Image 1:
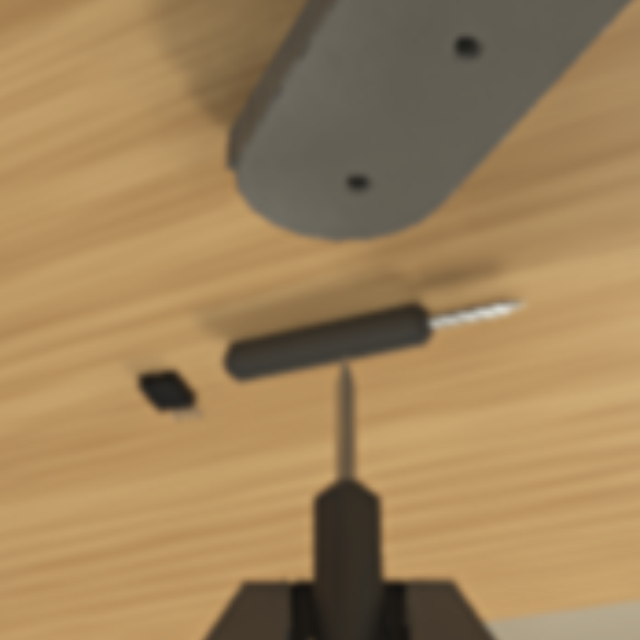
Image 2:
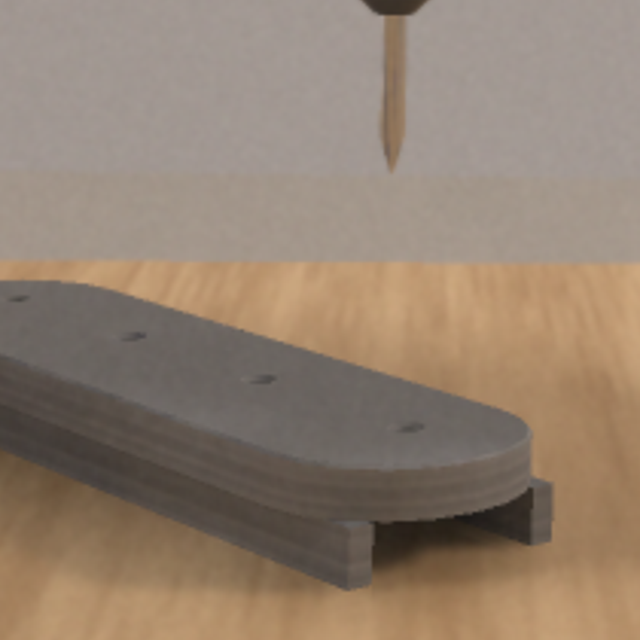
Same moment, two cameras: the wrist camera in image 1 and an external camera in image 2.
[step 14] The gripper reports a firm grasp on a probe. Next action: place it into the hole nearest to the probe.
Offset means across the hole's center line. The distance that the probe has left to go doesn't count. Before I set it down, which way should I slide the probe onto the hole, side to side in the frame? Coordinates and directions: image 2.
Right

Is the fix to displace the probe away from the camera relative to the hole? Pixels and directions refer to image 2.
Yes

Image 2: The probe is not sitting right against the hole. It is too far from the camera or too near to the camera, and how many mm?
Too near to the camera, by 0.9 mm.

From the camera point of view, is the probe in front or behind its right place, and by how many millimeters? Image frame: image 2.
In front, 0.9 mm
